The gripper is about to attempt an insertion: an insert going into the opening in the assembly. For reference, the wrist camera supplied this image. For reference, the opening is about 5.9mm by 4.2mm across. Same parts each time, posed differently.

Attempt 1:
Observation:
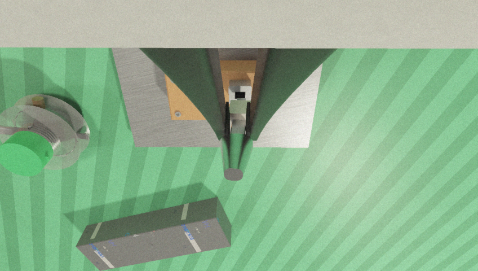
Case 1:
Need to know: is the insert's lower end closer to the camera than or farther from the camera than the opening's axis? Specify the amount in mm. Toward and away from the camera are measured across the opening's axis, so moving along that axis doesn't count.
1.1 mm farther

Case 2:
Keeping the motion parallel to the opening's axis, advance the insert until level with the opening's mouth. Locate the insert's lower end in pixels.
(241, 96)

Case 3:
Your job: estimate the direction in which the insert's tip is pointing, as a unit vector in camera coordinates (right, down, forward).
[0.06, -0.55, 0.83]

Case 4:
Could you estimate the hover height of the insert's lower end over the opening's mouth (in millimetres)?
5.0

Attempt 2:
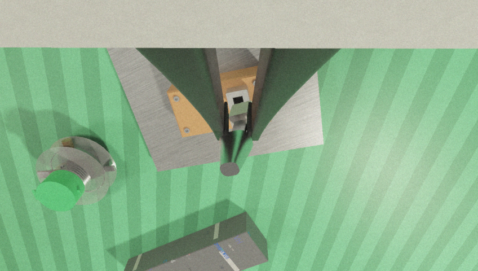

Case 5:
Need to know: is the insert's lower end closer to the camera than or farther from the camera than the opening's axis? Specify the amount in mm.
1.9 mm closer

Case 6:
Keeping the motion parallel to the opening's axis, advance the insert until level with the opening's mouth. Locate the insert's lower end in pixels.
(245, 97)

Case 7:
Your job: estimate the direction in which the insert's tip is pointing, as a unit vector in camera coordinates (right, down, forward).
[0.13, -0.49, 0.86]

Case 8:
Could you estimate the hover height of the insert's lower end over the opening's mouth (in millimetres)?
10.7

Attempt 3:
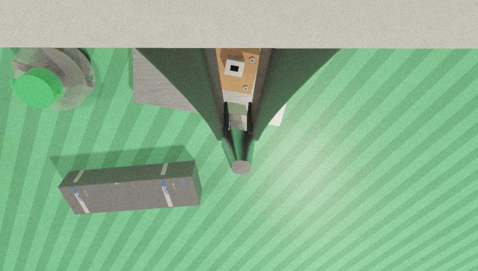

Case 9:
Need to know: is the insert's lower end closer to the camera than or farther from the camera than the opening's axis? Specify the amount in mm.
1.2 mm farther

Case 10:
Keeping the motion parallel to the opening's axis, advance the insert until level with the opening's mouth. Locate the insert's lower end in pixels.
(234, 69)

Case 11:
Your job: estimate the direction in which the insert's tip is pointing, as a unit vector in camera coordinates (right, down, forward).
[-0.06, -0.46, 0.88]

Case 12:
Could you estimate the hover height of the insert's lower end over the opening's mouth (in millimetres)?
55.4
